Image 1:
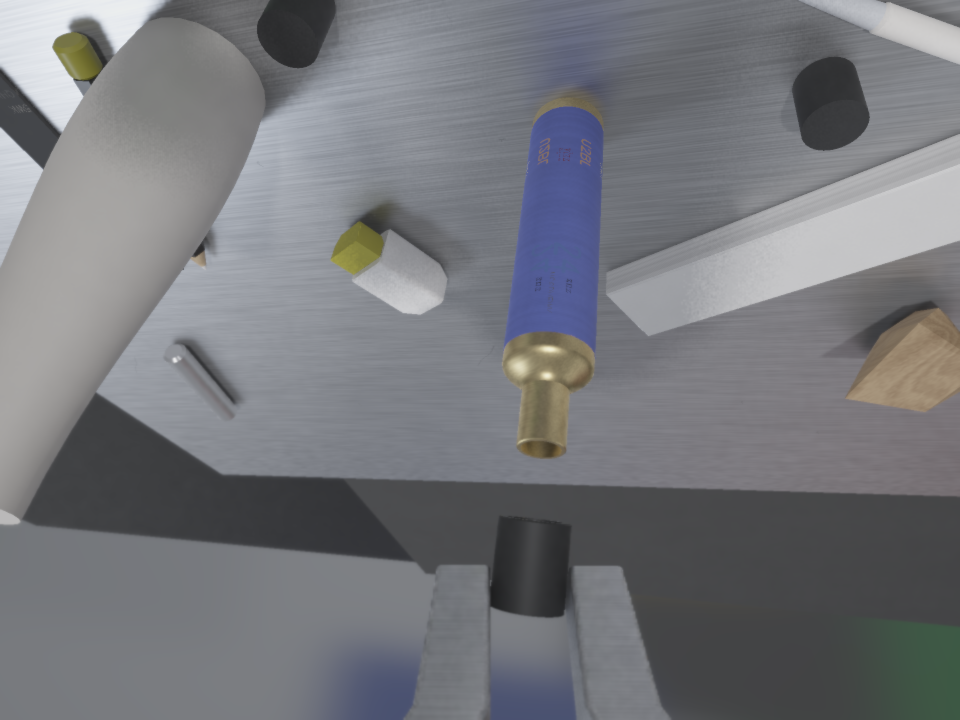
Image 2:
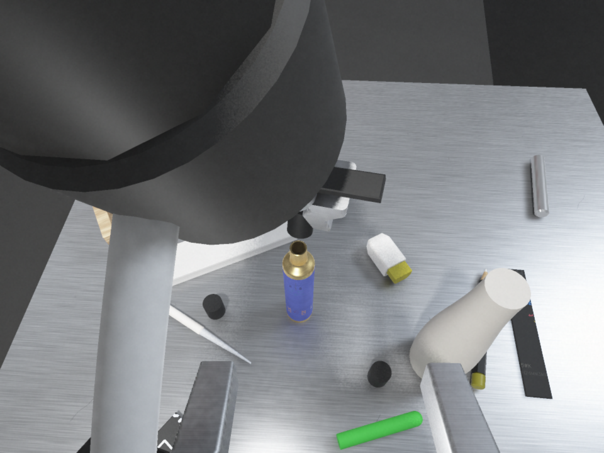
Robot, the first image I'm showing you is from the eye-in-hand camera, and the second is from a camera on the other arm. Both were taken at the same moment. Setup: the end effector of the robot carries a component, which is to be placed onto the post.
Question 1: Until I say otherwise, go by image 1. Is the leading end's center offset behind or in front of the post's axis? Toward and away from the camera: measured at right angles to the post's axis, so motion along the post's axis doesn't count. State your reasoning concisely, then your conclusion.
Image 1: leading end at (535, 519), post at (541, 449)
Image 2: leading end at (299, 230), post at (298, 247)
Let g be the gap along the axis, d the offset away from image 1's camera, and s the offset to the right in image 1
s ≈ 0.0 mm
In image 1 it looks 13.6 mm out along the axis: 0.92 g + 0.4 d = 13.6
In image 2 it looks 9.4 mm out along the axis: 0.49 g + 0.84 d + 0.24 s = 9.4
Solving: g = 13.3 mm, d = 3.4 mm
Answer: behind
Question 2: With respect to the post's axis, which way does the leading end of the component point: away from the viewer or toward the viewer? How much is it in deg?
toward, 19°
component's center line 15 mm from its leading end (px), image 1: (527, 600)
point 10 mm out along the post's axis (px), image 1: (537, 497)
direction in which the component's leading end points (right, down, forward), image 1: [0.12, -0.97, 0.21]
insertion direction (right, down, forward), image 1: [0.12, -0.85, 0.52]
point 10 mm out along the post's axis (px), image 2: (298, 238)
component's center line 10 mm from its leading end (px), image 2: (301, 216)
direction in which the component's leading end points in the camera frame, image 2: [-0.10, 0.77, 0.63]
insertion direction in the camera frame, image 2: [0.00, 0.54, 0.84]
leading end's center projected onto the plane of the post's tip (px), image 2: (299, 242)
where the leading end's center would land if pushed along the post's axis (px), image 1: (540, 455)
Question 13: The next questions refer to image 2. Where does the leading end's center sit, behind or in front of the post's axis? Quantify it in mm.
behind, 3.2 mm
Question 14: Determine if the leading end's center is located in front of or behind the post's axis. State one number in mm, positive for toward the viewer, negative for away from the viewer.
-3.2
